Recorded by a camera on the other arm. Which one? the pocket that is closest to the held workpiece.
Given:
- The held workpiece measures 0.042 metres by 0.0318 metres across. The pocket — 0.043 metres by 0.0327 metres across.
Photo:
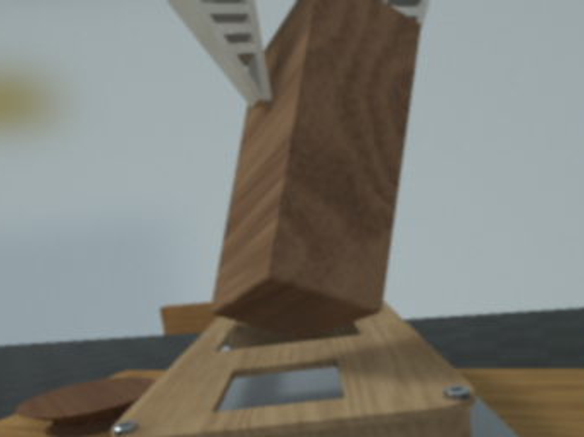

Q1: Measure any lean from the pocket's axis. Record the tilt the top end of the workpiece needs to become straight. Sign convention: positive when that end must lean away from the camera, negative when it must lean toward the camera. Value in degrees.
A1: -26°

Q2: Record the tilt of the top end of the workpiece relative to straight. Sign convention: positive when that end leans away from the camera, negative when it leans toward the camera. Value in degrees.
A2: 26°

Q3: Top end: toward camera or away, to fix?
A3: toward

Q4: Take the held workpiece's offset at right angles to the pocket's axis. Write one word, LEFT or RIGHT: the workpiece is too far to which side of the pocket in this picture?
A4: RIGHT

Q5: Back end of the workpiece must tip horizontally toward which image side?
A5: Left

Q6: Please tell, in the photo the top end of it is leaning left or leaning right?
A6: right

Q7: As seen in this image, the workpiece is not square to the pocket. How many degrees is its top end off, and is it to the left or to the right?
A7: 16 degrees, to the right

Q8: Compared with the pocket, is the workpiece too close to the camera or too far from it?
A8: Too far
